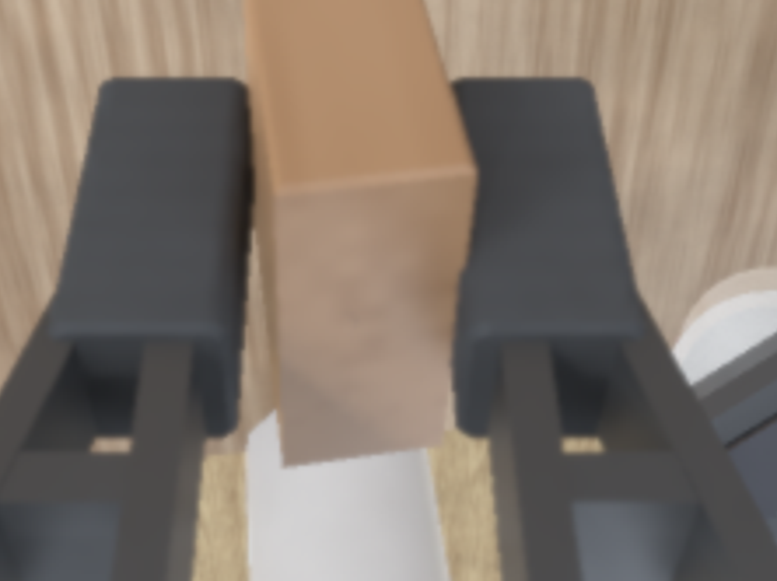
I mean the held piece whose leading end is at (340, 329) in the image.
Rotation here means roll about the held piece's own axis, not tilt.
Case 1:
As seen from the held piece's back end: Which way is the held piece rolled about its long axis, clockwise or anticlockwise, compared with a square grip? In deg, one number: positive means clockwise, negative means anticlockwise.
-9
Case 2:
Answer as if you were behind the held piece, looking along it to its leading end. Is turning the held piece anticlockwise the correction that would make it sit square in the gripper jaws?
no
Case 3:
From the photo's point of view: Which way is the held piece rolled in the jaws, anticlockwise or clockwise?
anticlockwise
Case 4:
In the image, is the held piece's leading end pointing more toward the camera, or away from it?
away
